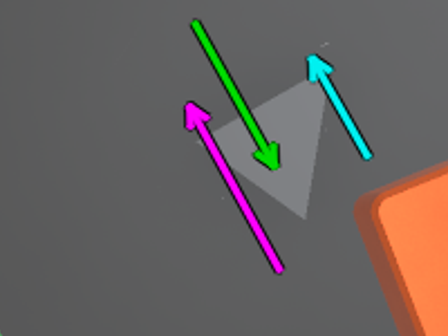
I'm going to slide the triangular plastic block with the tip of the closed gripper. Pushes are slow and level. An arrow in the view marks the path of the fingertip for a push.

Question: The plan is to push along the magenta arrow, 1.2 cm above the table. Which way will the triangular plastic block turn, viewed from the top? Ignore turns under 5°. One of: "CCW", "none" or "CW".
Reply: CW
